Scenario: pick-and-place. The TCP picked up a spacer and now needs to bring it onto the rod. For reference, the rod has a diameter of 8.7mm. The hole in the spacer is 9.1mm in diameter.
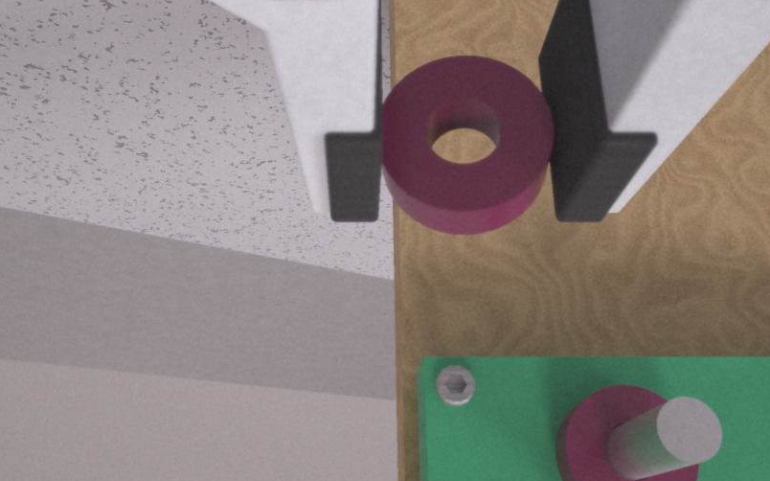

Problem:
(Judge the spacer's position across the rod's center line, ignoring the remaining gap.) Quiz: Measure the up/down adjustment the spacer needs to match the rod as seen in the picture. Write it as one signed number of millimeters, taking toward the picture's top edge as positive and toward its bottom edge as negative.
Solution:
-31.8 mm

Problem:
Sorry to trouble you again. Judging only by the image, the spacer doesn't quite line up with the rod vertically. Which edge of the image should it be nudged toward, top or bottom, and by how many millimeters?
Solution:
Bottom, 31.8 mm

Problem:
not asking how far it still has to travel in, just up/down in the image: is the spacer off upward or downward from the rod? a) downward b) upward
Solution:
b

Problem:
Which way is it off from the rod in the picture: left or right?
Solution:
Left

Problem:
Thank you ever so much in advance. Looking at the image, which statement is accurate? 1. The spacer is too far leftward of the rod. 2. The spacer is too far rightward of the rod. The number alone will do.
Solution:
1

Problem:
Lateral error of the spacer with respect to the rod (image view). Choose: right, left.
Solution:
Left

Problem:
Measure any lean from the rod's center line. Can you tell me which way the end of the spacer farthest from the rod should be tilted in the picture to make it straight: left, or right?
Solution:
Right
